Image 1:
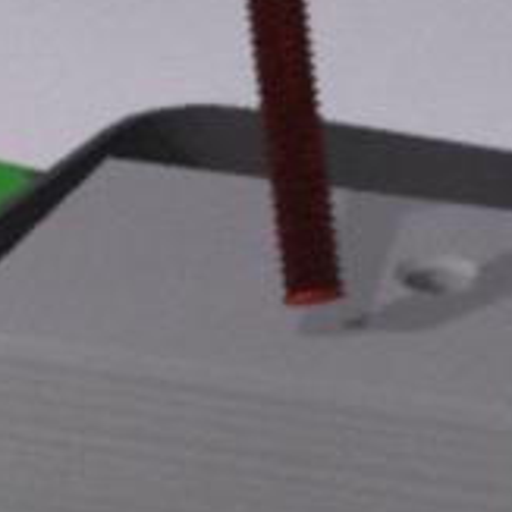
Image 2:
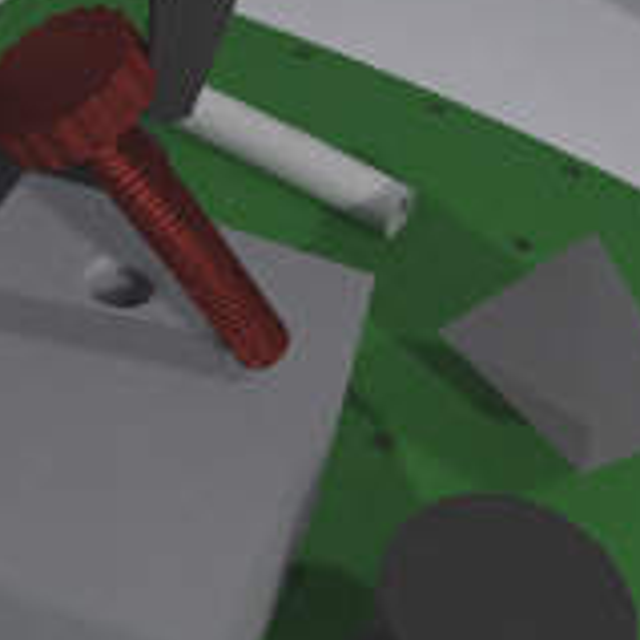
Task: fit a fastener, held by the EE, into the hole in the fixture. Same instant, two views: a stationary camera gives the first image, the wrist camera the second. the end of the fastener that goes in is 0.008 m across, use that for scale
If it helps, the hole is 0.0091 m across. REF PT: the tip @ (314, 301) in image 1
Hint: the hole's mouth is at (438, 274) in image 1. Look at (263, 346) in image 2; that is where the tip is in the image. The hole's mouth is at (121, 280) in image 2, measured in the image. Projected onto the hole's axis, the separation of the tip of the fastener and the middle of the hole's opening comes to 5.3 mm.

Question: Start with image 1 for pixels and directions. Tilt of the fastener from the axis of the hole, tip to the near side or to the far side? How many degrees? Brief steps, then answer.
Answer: If it were straight, the fastener would be seen about 65° from end-on
It's seen about 96° from end-on
Its top leans 96 - 65 = 31° to the far side, so its tip points to the near side
Answer: near side, 31 degrees

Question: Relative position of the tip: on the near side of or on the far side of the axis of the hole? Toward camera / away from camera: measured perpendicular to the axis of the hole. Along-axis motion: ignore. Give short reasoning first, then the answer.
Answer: Image 1: tip at (314, 301), hole at (438, 274)
Image 2: tip at (263, 346), hole at (121, 280)
Let g be the gap along the axis, d the offset away from image 1's camera, and s the offset to the right in image 1
s ≈ -15.2 mm
In image 1 it looks -3.8 mm out along the axis: 0.91 g + 0.41 d + 0.01 s = -3.8
In image 2 it looks 19.1 mm across the axis (right is positive): -1.0 d + 0.09 s = 19.1
Solving: g = 5.2 mm, d = -20.5 mm
Answer: near side

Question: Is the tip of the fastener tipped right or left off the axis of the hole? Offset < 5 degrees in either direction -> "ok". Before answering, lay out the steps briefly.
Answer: Tip at (314, 301)
30 mm back along its center line: (283, 58)
If it were straight, that would be at (322, 65)
The difference has a component of 43.3 px left
At about 8.39 px/mm, that's 43.3 / 8.39 = 5.2 mm
Its top leans asin(5.2 / 30) = 10° that way, so its tip points right
Answer: right

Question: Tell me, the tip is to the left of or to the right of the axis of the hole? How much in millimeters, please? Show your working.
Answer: Tip at (314, 301), hole at (438, 274)
Gap along the axis ≈ 5.3 mm
Pushed straight in, it lands at (313, 341)
Its miss has a component of 122.4 px left
Scale that way ≈ 8.05 px/mm
Offset = 122.4 / 8.05 = 15.2 mm
Answer: left, 15.2 mm

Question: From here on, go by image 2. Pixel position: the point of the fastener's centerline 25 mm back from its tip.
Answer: (176, 229)

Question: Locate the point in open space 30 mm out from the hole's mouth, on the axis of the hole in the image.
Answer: (133, 105)

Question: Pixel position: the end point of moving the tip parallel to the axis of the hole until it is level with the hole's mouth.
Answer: (258, 374)

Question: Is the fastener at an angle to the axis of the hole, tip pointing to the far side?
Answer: yes
